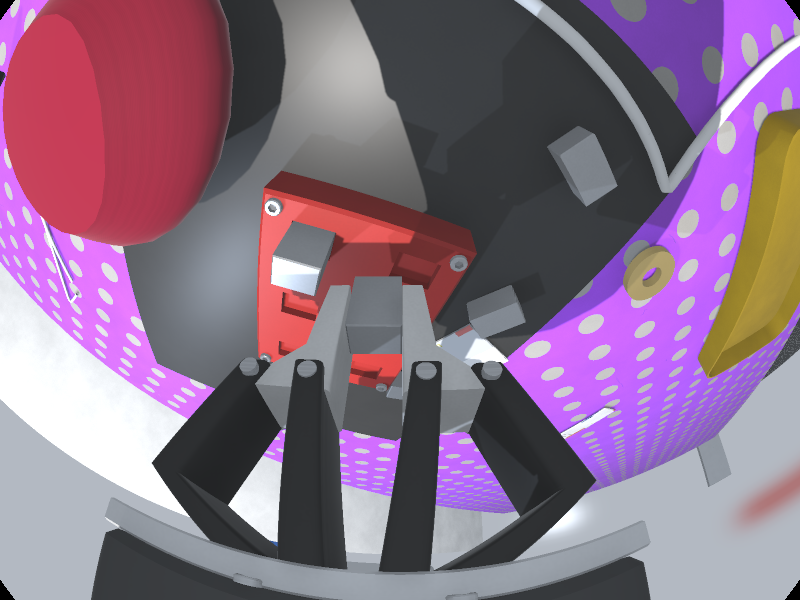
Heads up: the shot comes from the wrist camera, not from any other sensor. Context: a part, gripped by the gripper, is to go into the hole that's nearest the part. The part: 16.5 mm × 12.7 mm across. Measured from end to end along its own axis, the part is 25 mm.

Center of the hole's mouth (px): (414, 271)
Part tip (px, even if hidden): (379, 290)
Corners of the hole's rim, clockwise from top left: (399, 251), (441, 265), (427, 289), (387, 277)
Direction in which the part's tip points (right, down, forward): [0.00, -0.62, 0.79]
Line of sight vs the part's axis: 36°
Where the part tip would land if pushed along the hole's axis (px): (381, 270)

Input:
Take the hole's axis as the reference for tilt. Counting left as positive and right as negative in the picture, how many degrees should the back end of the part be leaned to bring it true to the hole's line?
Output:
2°

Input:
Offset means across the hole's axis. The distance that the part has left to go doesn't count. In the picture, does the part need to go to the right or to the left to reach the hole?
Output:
It needs to go to the right.

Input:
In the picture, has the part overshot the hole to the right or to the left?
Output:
It has overshot to the left.

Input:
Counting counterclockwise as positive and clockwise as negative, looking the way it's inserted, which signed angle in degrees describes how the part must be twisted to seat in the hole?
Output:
-20°

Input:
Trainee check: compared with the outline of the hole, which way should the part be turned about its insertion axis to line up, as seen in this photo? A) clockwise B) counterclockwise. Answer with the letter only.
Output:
A

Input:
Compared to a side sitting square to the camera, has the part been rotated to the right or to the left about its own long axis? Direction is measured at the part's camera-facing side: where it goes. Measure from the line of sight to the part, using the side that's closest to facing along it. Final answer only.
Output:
Left

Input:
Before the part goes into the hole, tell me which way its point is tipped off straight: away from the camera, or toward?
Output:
Away
